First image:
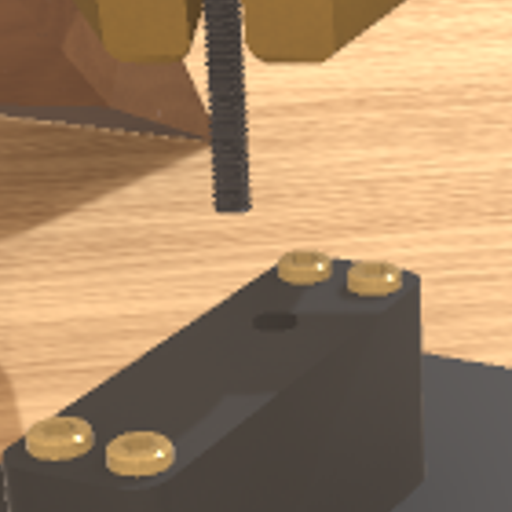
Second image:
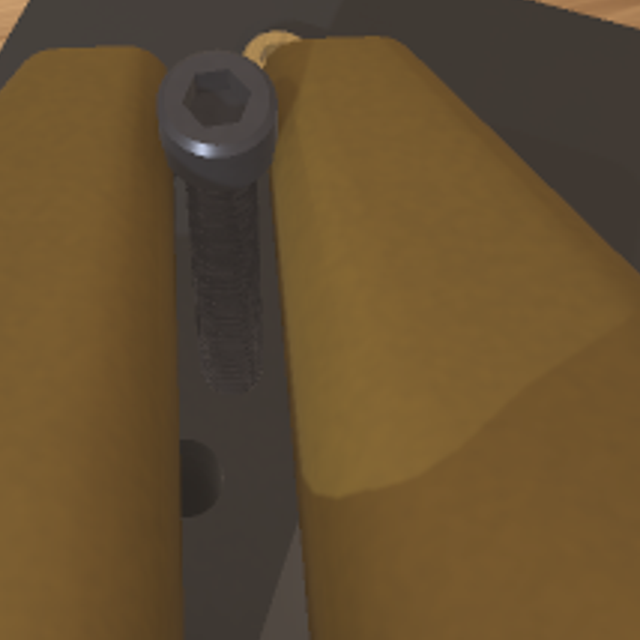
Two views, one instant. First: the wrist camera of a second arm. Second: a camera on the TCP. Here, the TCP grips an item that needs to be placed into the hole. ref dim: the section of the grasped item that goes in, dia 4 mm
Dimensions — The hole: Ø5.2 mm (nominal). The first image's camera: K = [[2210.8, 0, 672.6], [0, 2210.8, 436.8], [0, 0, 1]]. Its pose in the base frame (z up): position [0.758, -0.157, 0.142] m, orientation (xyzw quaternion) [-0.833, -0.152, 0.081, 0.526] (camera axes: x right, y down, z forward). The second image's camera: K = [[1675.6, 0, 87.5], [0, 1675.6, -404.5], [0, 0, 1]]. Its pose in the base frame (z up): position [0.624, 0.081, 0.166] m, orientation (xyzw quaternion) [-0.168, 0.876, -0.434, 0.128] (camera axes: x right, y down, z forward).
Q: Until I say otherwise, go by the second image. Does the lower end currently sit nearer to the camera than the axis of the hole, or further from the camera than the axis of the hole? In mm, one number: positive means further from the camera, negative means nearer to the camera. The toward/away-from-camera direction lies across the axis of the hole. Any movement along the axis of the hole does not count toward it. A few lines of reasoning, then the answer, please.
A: The second image: lower end at (231, 365), hole at (184, 477)
The first image: lower end at (232, 210), hole at (275, 321)
Let g be the gap along the axis, d the offset away from the second image's camera, and s the offset to the right in the second image
s ≈ 3.5 mm
In the second image it looks 6.0 mm out along the axis: 0.44 g + 0.9 d - 0.03 s = 6.0
In the first image it looks 11.5 mm out along the axis: 0.92 g - 0.38 d + 0.04 s = 11.5
Solving: g = 12.6 mm, d = 0.6 mm
Final answer: 0.6
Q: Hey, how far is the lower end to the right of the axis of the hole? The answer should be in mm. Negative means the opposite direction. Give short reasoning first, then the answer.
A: Lower end at (231, 365), hole at (184, 477)
Gap along the axis ≈ 12.6 mm
Pushed straight in, it lands at (236, 465)
Its miss has a component of 52.8 px to the right
Scale that way ≈ 14.9 px/mm
Offset = 52.8 / 14.9 = 3.5 mm
Final answer: 3.5
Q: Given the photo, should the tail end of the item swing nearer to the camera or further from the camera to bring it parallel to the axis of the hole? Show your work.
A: If it were straight, the item would be seen about 29° from end-on
It's seen about 24° from end-on
Its tail end leans 29 - 24 = 5° nearer to the camera, so its lower end points further from the camera
Final answer: further
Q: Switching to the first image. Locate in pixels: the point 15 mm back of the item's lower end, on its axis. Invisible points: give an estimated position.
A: (225, 63)
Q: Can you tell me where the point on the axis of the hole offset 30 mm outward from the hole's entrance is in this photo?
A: (258, 40)
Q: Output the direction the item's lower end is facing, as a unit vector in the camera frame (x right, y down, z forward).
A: [-0.02, 0.93, 0.36]
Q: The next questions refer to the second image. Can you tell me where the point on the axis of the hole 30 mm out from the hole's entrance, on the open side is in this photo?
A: (161, 215)
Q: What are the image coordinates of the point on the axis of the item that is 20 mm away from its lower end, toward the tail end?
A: (222, 202)
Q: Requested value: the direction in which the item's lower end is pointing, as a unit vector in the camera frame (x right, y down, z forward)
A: [0.08, 0.75, 0.66]
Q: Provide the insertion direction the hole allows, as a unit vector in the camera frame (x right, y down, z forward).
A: [0.08, 0.80, 0.59]
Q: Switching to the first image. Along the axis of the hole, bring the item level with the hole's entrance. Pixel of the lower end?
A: (240, 324)
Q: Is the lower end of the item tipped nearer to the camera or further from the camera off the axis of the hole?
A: nearer
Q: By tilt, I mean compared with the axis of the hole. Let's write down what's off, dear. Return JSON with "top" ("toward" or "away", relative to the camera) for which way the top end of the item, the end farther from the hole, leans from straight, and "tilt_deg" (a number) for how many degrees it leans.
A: {"top": "away", "tilt_deg": 5}
